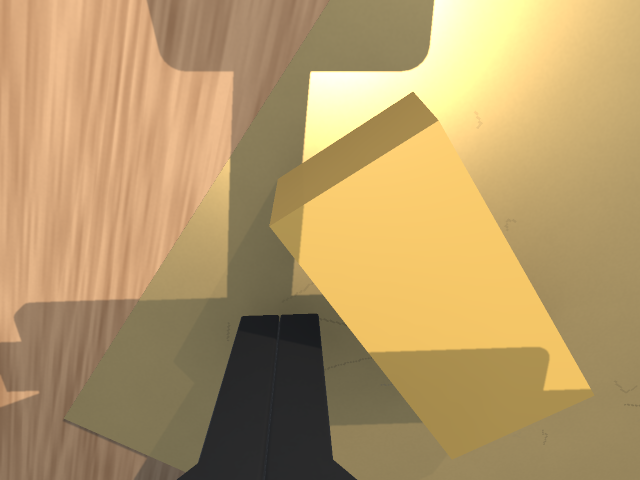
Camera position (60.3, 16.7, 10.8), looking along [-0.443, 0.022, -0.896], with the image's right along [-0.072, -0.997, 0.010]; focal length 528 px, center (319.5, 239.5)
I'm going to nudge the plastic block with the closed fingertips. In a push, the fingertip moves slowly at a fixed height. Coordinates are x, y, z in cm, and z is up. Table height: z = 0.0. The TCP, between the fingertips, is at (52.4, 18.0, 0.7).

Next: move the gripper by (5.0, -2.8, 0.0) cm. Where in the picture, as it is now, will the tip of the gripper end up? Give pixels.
(402, 138)

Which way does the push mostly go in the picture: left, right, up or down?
up

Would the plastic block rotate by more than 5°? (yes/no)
yes
